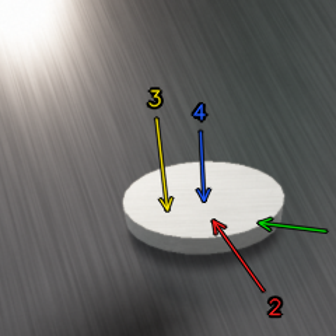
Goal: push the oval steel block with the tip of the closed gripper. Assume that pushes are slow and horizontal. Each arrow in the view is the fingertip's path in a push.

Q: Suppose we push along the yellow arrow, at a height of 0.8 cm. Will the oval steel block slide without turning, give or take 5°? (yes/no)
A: no

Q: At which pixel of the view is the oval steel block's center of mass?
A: [203, 207]

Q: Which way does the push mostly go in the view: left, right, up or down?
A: down

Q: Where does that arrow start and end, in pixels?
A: From [156, 118] to [167, 209]
